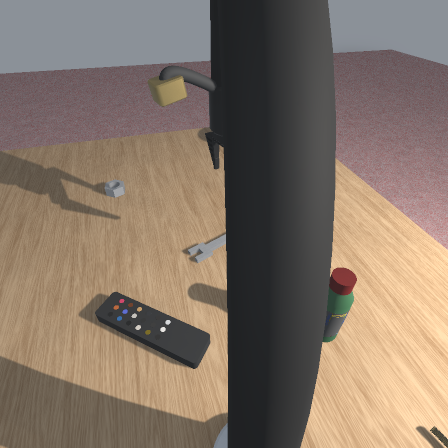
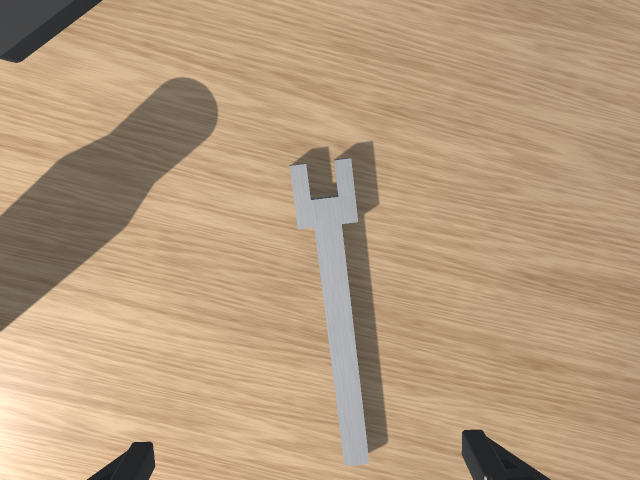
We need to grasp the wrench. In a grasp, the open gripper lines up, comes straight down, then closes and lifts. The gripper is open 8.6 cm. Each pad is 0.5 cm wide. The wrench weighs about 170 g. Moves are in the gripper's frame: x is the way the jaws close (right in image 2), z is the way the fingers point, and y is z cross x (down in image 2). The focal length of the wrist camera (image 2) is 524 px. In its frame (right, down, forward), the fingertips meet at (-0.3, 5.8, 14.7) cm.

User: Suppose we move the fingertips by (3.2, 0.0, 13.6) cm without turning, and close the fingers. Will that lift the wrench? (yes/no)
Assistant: yes

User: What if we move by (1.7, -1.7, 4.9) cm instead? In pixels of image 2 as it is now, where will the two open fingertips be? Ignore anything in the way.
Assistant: (236, 332) and (471, 324)

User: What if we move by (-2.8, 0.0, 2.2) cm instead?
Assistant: (88, 416) and (355, 407)
